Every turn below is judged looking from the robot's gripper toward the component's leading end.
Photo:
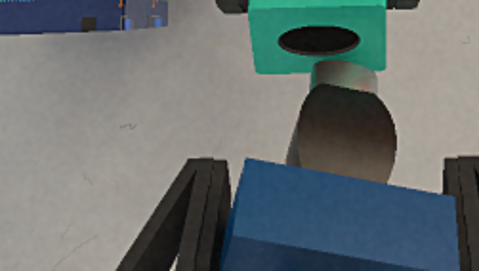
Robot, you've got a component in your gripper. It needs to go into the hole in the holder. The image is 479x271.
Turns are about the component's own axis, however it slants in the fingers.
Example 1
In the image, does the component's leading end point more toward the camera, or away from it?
Away
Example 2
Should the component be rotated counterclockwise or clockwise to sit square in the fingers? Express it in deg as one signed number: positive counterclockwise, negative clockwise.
15
